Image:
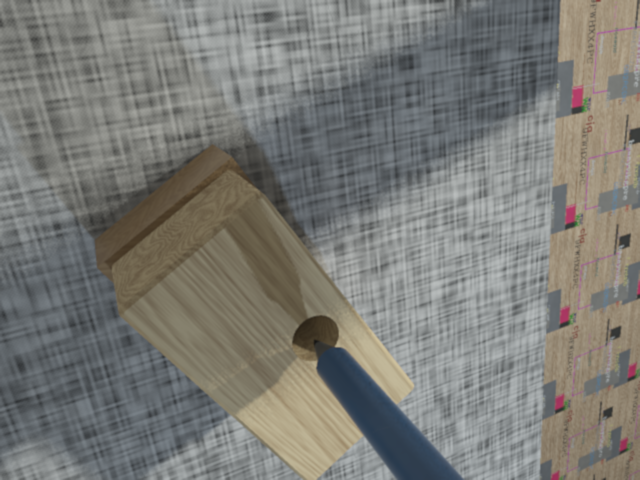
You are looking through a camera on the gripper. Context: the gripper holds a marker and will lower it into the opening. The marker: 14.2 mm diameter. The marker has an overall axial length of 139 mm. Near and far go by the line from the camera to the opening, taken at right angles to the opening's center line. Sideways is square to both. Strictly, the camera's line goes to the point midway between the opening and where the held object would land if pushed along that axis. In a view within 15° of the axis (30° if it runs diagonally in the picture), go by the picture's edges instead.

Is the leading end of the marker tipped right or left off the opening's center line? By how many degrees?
0°
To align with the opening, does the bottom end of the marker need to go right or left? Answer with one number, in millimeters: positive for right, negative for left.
1
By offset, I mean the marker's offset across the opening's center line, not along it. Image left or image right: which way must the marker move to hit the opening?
Image right
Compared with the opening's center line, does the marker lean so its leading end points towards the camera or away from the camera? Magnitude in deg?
0°
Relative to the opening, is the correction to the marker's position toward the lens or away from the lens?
Away from the lens
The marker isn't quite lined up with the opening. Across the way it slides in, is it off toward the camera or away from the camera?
toward
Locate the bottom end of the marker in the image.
(314, 340)
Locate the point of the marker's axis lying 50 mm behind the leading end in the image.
(373, 412)
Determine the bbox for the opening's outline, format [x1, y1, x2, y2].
[292, 315, 339, 361]
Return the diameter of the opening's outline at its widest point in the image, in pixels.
51 px
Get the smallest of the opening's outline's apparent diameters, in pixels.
41 px
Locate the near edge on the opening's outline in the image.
(302, 322)
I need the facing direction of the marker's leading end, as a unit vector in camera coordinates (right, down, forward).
[-0.39, -0.30, 0.87]
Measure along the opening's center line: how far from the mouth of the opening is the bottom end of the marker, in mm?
2 mm
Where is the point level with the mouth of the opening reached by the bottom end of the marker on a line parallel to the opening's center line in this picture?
(313, 338)
